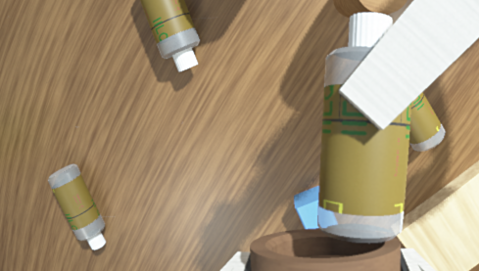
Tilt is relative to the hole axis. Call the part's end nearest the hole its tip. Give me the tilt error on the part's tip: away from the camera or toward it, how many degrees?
Away from the camera, 3.3°

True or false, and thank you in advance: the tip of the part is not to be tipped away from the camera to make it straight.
True

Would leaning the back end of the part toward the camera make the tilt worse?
Yes

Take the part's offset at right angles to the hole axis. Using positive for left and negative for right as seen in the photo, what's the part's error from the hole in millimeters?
-11 mm

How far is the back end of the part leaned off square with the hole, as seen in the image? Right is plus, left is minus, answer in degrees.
4.2°

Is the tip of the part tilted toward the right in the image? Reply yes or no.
no

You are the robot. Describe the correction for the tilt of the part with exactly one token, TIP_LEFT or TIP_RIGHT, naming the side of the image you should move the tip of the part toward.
TIP_RIGHT
